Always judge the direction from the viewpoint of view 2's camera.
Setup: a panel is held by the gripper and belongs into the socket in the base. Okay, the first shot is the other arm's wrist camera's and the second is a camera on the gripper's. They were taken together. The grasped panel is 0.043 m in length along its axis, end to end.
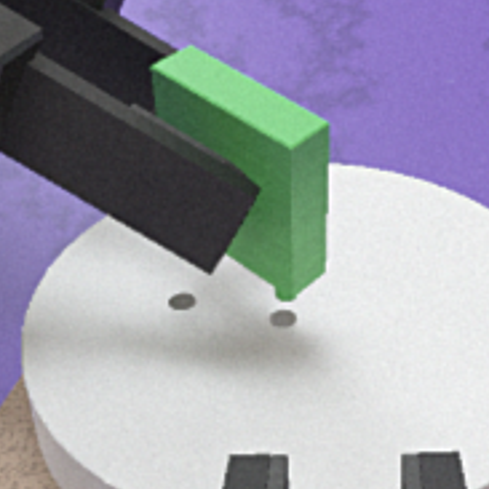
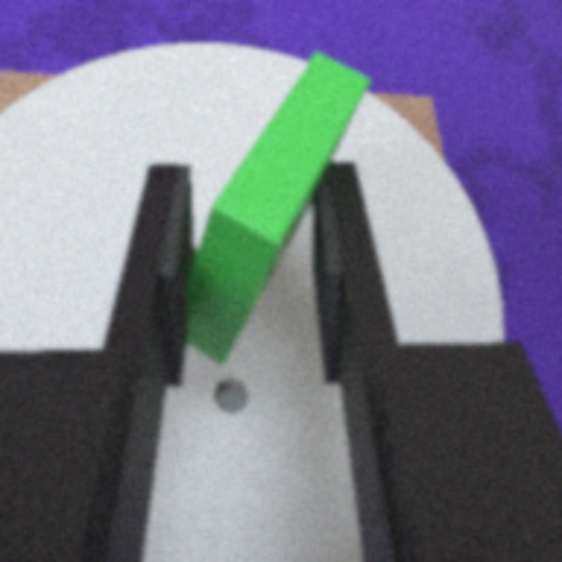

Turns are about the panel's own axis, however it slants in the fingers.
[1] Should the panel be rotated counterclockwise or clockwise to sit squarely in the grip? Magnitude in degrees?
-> counterclockwise, 27.1 degrees
